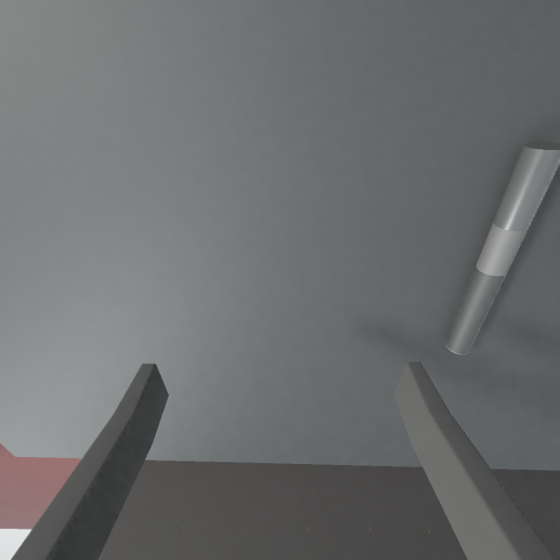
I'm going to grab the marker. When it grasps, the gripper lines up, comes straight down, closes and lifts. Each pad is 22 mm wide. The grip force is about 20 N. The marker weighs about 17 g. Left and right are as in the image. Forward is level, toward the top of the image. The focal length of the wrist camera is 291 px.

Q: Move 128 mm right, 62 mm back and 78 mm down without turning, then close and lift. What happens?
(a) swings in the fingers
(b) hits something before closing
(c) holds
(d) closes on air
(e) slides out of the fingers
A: c

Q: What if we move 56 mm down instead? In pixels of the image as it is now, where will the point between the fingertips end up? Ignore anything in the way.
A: (281, 291)

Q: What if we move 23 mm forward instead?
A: (281, 341)

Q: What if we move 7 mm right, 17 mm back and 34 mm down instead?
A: (295, 342)

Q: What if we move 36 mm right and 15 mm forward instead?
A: (380, 355)

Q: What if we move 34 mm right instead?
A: (366, 380)

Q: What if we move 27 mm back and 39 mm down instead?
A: (280, 348)

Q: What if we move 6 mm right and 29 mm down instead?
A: (292, 326)

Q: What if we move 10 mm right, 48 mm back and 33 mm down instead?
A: (298, 379)
